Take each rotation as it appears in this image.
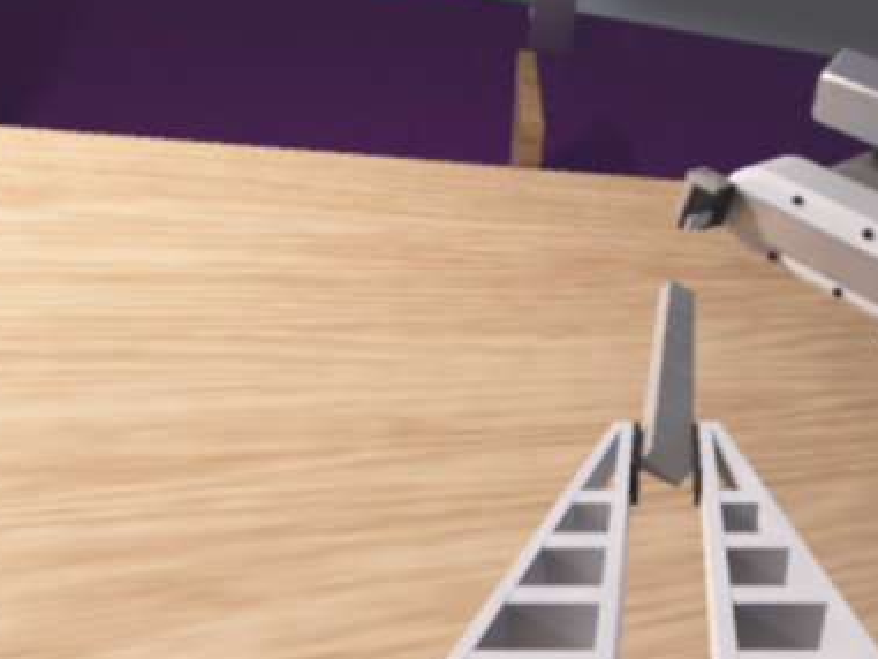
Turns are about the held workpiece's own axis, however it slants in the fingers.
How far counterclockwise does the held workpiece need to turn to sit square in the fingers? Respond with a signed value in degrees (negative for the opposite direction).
+31.4

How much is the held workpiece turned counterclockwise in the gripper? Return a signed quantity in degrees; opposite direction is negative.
-31.4
